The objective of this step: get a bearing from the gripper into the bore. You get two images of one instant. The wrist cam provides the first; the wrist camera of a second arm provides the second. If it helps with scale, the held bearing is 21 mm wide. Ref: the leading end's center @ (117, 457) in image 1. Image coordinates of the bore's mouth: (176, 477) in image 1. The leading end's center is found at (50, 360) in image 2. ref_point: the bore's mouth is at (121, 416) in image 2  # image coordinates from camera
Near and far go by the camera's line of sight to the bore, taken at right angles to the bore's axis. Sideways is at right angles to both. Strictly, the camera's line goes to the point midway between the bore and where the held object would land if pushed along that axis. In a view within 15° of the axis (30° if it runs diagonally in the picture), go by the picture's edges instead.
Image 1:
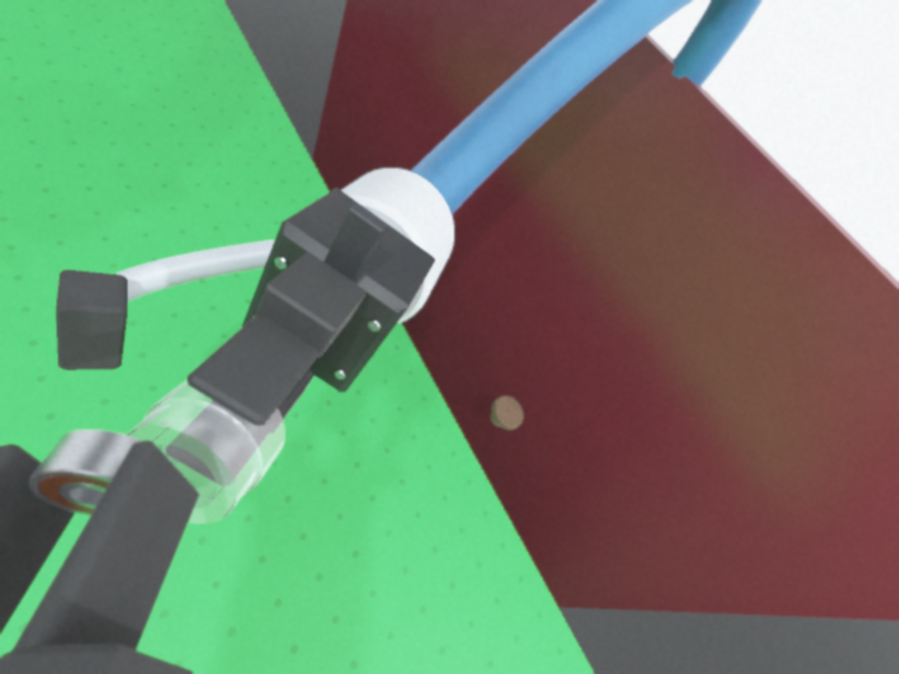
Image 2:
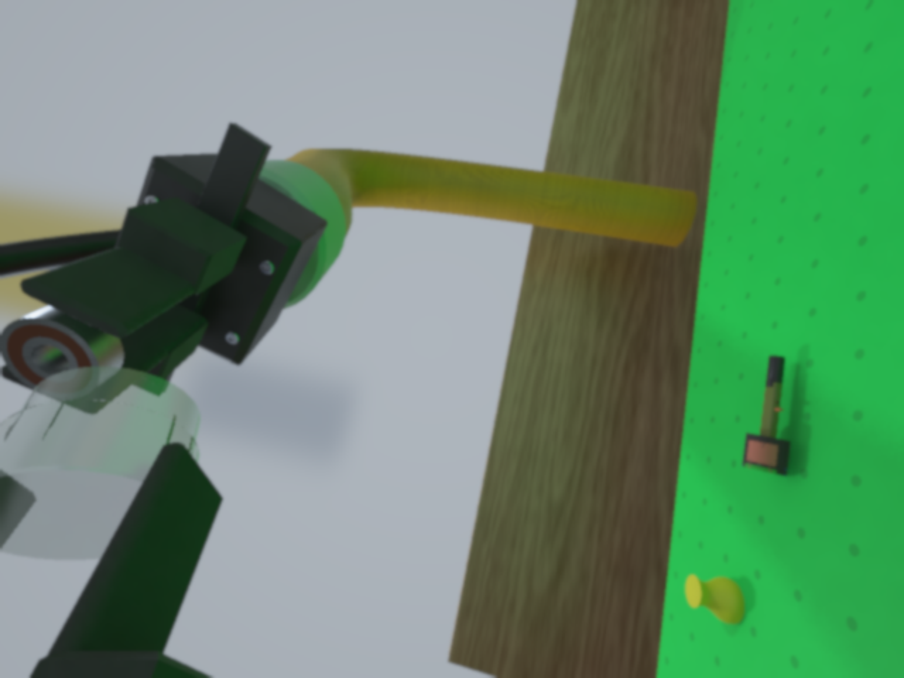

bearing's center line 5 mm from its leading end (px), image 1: (103, 480)
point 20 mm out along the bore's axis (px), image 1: (109, 548)
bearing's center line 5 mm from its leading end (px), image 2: (67, 350)
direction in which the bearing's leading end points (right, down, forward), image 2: [0.01, 0.43, -0.90]
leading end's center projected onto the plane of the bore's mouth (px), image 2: (24, 400)
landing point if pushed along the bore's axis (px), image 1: (158, 423)

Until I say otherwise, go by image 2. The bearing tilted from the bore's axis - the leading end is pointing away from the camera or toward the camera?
toward

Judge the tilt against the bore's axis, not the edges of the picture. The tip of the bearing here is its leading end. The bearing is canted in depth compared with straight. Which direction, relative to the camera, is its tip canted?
Toward the camera

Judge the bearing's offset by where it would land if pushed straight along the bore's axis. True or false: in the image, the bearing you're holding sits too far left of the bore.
True

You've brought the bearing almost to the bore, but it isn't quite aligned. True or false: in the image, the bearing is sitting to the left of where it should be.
True

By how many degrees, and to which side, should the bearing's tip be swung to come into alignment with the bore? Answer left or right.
20 degrees, right

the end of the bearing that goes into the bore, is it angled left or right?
left

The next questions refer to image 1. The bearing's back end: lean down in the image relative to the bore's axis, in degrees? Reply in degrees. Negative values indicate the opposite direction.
20

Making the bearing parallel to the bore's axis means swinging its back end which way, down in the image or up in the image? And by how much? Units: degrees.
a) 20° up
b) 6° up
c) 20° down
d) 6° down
a

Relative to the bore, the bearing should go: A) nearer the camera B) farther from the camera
B
